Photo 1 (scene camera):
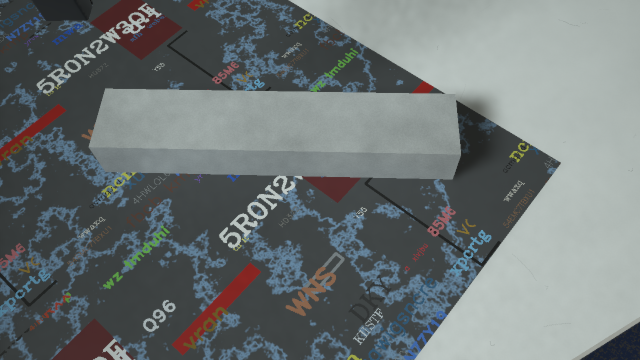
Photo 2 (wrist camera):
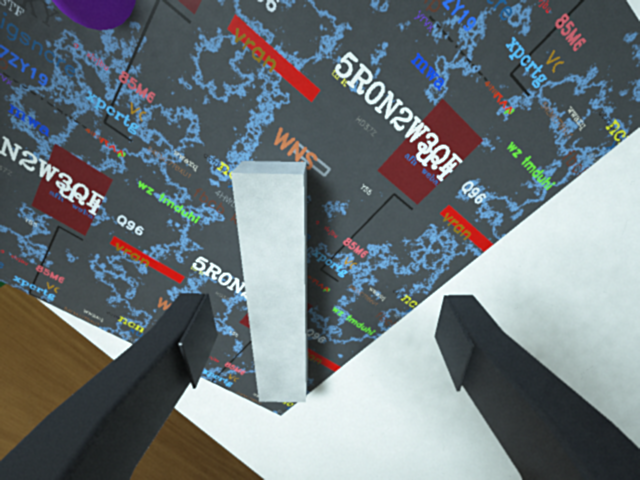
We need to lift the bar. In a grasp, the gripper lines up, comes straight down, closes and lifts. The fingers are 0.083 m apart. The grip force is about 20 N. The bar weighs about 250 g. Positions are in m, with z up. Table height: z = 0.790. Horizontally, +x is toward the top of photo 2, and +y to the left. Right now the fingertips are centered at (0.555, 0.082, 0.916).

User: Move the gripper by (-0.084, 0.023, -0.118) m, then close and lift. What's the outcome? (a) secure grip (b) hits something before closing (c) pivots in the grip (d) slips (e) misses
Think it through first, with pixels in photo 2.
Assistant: Open fingertips: (247, 294) and (347, 294)
Their height above the table: 0.008 m
Way in: clear.
The fingers overlap it by 0.021 m from their tips.
Width at the pads: 0.043 m
Once gripped, the pads press on it head-on.
Weight: about 250 g
Center of mass: (279, 300), 0.001 m horizontally from the middle of where it's gripped
The pads can hold that.
Answer: a

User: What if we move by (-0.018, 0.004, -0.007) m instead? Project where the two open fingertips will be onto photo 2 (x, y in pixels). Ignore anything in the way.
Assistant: (216, 336) and (415, 337)

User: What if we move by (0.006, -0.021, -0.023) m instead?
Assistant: (276, 267) and (472, 267)
